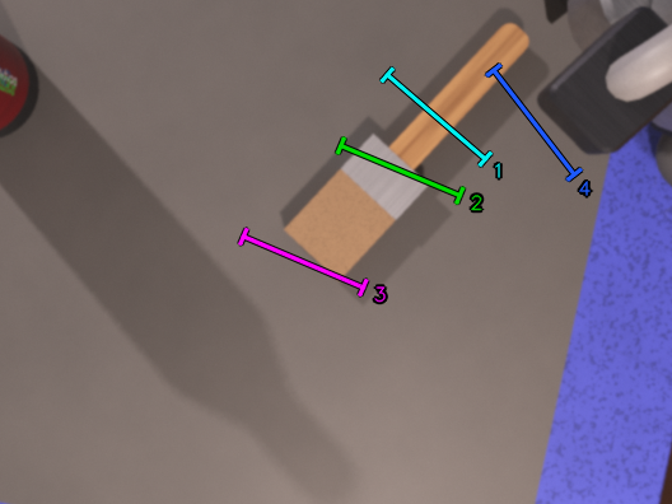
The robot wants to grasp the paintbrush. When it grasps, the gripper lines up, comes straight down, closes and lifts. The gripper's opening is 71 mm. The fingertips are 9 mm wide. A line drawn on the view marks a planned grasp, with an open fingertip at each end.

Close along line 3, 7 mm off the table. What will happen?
It slips out as the fingers close.
